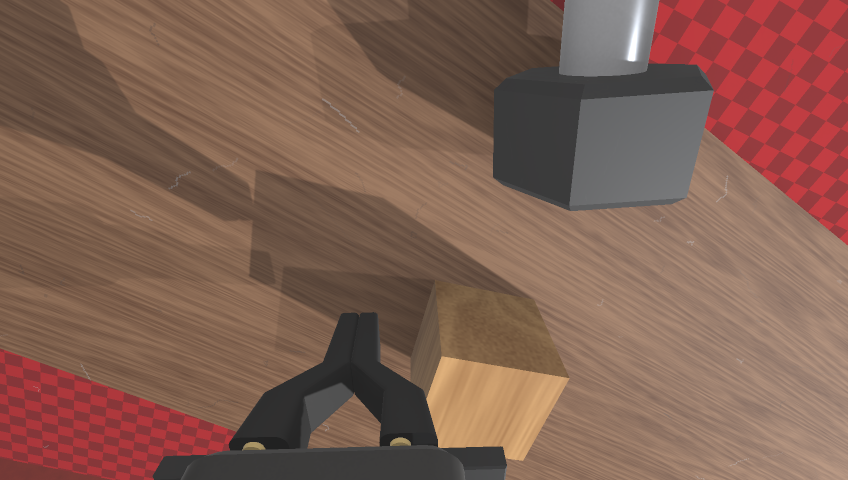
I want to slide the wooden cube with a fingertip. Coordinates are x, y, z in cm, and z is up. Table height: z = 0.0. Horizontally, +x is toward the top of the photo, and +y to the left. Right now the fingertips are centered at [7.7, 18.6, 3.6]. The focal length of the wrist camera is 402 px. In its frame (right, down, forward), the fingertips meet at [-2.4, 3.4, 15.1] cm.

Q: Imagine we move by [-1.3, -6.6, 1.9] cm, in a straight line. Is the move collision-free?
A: No

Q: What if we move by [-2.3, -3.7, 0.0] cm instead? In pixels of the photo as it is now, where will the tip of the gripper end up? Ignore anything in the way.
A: [457, 373]

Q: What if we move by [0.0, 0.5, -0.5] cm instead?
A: [348, 321]
